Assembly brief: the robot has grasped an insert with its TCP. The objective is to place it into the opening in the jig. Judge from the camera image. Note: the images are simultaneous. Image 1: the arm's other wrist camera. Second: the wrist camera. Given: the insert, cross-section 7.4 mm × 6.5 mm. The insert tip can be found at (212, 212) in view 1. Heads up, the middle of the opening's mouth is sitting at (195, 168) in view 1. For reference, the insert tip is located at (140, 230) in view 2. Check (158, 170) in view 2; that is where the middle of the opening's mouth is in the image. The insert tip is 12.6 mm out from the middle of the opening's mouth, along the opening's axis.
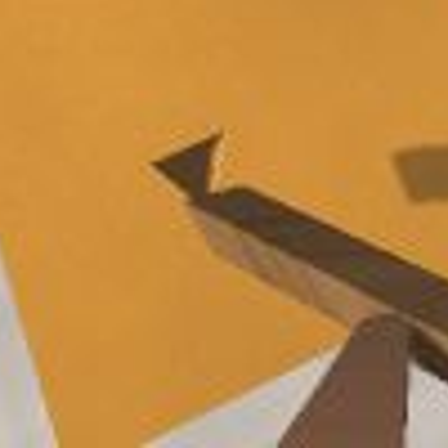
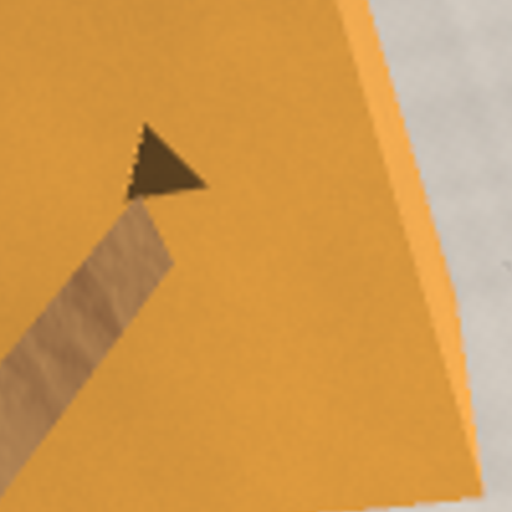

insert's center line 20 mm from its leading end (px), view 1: (300, 257)
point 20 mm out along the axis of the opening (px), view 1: (213, 242)
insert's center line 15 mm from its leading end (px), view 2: (70, 320)
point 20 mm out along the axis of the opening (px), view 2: (140, 272)
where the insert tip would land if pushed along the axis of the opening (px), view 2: (152, 169)
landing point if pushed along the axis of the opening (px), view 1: (201, 168)
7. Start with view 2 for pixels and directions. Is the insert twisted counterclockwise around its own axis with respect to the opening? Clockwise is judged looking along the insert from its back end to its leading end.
no
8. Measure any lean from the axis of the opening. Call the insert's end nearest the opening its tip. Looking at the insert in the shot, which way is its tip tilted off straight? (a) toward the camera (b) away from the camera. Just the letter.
a
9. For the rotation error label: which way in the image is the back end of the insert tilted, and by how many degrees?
Left, 19°
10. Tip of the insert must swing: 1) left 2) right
1
